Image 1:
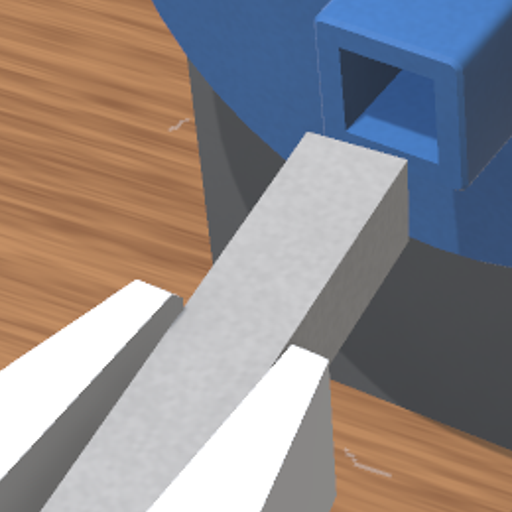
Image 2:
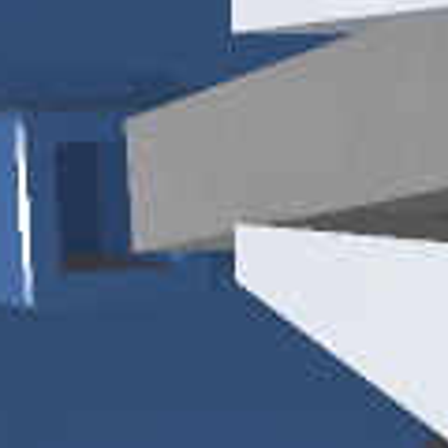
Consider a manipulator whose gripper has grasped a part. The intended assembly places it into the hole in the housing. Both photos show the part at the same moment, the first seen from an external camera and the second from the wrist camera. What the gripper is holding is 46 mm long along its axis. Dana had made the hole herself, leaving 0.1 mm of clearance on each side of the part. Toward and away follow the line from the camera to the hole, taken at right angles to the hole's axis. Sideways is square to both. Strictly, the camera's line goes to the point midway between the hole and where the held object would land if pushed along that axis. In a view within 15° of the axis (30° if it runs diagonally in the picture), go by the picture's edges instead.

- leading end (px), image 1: (358, 186)
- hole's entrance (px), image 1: (388, 106)
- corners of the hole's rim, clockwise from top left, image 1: (338, 47), (433, 79), (438, 164), (345, 131)
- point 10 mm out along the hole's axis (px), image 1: (324, 177)
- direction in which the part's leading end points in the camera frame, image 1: [0.40, -0.62, 0.68]
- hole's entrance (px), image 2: (119, 204)
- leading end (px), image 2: (192, 184)
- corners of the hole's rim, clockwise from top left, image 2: (53, 143), (176, 136), (183, 265), (60, 273)
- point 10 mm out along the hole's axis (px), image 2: (174, 209)
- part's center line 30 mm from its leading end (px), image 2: (407, 126)
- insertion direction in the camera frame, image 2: [-0.19, 0.01, 0.98]
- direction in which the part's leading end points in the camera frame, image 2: [-0.18, 0.13, 0.97]
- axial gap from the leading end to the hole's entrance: 7.3 mm
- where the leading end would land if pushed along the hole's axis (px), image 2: (151, 182)
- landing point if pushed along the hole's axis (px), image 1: (405, 134)

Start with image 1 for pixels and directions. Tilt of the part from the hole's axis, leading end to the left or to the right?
left

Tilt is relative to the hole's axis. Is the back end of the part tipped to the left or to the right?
right

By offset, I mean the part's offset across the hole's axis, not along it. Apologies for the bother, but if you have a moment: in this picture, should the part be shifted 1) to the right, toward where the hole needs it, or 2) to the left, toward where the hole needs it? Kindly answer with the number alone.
2

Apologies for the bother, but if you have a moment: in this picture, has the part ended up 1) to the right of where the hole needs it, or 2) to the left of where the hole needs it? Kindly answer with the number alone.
1

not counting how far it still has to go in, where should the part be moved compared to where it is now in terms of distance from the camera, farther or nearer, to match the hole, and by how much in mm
nearer, 1.3 mm

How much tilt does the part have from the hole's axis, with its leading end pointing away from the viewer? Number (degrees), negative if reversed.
4

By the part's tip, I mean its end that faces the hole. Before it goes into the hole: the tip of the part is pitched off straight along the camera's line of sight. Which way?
Away from the lens

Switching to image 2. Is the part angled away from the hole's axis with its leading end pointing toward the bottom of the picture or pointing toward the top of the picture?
down

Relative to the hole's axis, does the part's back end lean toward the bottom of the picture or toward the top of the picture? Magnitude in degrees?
up, 7 degrees
